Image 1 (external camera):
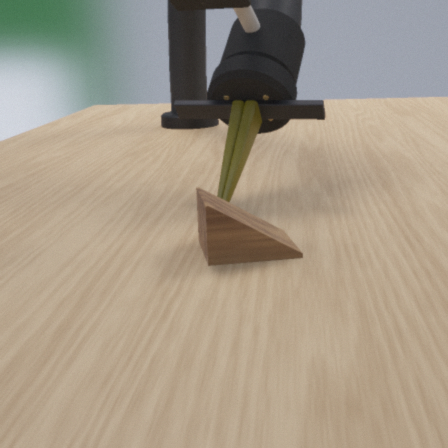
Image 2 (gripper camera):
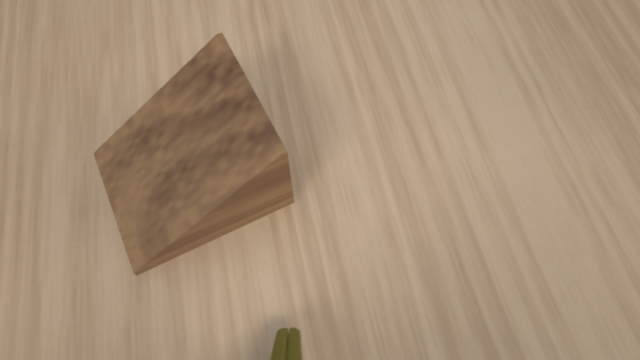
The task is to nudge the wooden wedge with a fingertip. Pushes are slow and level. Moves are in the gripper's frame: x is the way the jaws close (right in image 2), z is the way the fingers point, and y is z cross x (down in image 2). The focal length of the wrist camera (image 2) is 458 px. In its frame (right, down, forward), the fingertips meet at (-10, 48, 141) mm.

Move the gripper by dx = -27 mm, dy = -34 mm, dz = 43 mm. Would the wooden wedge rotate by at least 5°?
No.
